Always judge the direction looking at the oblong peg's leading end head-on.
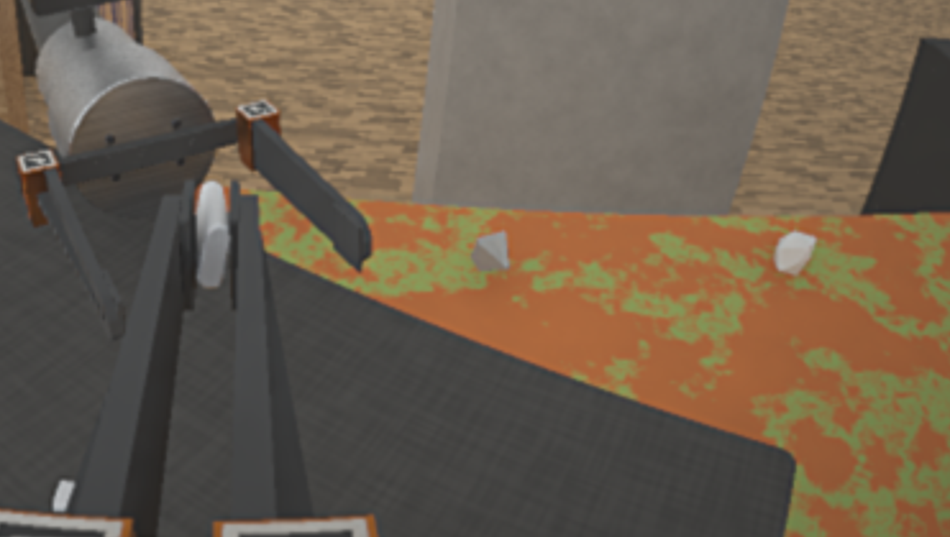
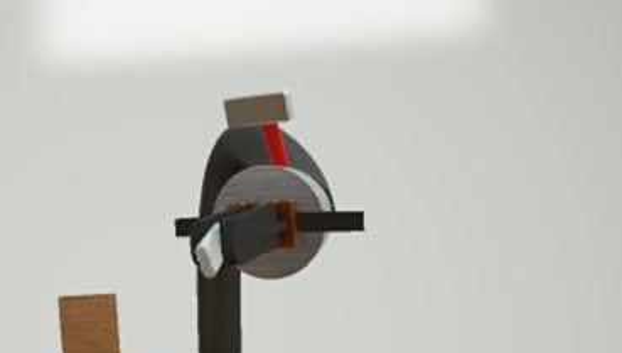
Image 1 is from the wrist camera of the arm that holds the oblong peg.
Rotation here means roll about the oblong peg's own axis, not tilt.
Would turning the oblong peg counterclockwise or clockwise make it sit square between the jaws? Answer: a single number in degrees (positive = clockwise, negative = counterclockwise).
13

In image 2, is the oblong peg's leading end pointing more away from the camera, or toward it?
toward

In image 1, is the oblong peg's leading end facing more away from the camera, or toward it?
away
